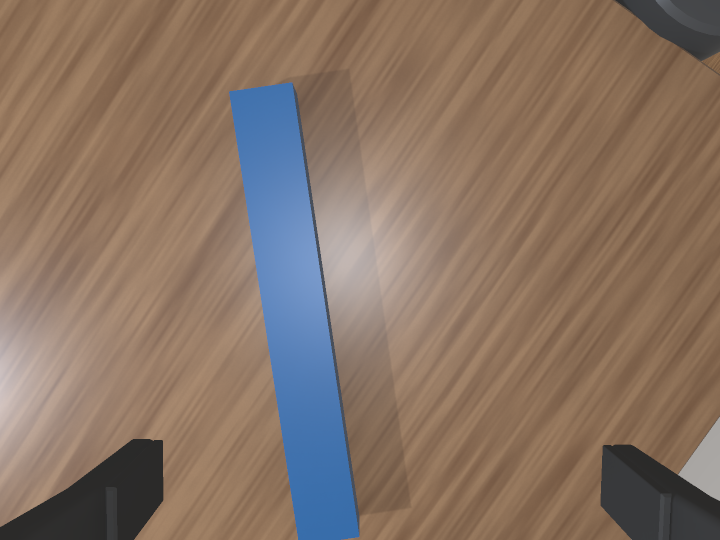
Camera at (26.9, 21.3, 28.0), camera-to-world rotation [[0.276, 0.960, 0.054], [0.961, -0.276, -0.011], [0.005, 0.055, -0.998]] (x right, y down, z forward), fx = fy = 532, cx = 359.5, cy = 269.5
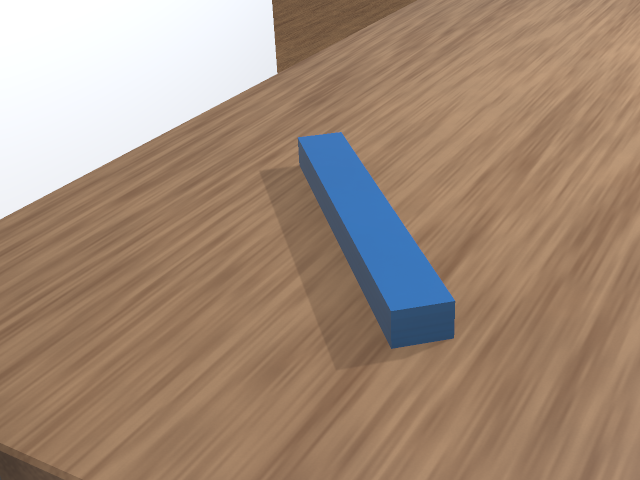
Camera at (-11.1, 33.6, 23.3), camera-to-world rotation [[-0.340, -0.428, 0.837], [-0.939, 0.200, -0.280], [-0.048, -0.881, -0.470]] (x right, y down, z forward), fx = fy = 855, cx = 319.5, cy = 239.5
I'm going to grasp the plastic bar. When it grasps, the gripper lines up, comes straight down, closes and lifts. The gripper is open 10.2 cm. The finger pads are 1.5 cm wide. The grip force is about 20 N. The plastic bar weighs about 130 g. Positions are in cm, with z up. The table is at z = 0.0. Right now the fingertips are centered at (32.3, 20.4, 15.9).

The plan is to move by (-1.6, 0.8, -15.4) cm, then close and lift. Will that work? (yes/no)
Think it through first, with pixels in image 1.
Open fingertips: (276, 309) and (472, 312)
Their height above the table: 0.5 cm
Way in: a finger hits the plastic bar at (268, 327).
Answer: no

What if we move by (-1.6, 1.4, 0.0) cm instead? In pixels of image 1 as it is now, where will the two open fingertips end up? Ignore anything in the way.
(202, 388) and (642, 393)
